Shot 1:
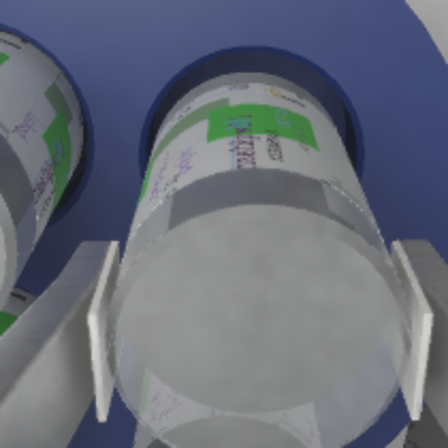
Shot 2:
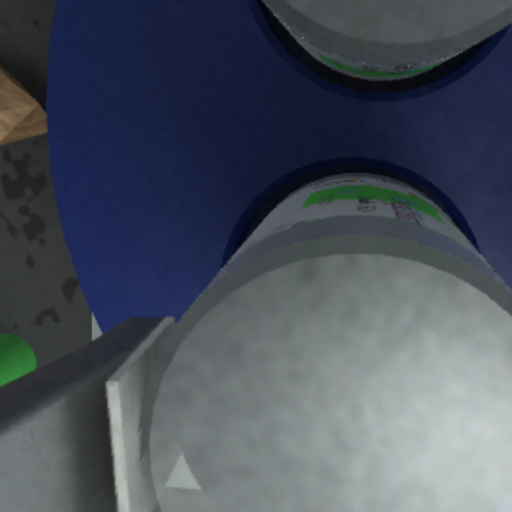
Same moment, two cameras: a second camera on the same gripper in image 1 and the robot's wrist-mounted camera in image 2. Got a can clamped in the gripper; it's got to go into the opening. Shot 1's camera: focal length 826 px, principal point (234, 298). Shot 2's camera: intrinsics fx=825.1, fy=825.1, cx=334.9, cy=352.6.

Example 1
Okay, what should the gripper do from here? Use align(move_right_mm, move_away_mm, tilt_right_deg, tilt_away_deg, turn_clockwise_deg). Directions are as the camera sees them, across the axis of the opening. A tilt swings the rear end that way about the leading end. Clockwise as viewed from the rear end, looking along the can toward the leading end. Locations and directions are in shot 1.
align(1.4, -1.6, 0, 0, 0)
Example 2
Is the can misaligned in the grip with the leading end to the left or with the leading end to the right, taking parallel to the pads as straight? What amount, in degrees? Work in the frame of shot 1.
0°
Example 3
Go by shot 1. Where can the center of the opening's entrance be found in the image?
(251, 161)
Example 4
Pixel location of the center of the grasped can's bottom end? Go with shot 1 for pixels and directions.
(247, 166)
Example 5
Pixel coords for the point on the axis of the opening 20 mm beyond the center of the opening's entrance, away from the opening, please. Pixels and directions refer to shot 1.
(253, 183)
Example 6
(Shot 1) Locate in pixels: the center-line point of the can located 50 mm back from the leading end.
(251, 230)
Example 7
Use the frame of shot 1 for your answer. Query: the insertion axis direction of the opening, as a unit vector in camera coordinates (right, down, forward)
[-0.01, -0.46, 0.89]
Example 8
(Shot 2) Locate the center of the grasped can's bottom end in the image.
(356, 287)
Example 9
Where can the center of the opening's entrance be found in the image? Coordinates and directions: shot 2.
(351, 293)
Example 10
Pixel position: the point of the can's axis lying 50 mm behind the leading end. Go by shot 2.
(356, 338)
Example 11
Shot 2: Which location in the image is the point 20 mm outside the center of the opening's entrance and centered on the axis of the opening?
(351, 311)
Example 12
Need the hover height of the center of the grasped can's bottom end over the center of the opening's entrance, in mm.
0 mm
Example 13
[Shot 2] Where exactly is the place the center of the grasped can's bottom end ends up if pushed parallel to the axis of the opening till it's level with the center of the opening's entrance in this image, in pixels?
(356, 287)
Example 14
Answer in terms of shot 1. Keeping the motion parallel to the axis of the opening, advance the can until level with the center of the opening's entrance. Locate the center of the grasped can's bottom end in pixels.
(247, 166)
